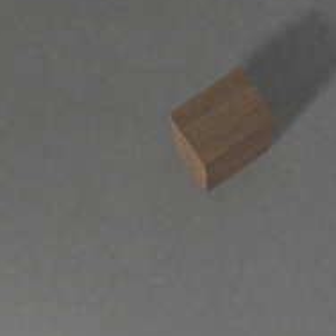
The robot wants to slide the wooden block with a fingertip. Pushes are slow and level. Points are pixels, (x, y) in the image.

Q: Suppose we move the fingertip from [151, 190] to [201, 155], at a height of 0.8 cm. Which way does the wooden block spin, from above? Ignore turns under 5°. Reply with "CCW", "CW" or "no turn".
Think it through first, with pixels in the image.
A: In the image, it goes mostly right.
The center of mass is at [222, 133]. Projected to the push's height, it's at [222, 141].
The push's line passes through the center of mass.
Pushing right, through the center of mass, slides it with almost no turn.
Answer: no turn
